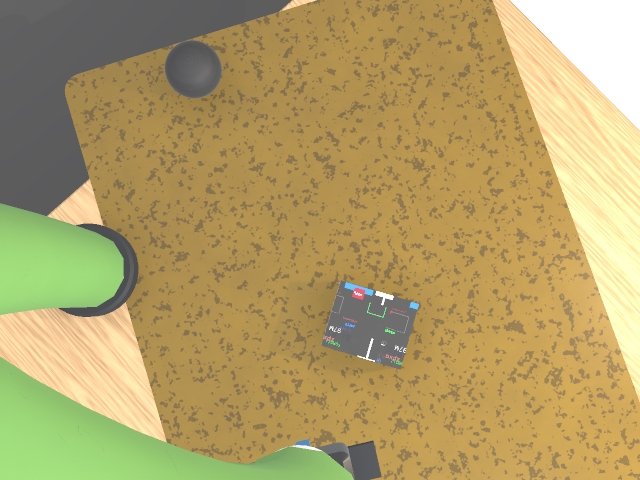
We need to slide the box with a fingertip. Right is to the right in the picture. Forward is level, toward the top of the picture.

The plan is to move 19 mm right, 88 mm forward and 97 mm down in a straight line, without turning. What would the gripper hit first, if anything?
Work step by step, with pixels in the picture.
Path of the gripper's tip: [304, 448] to [325, 334]
Height above the table: 104 mm to 7 mm
After 106 mm, a finger hits the box at [325, 346].
Answer: The box
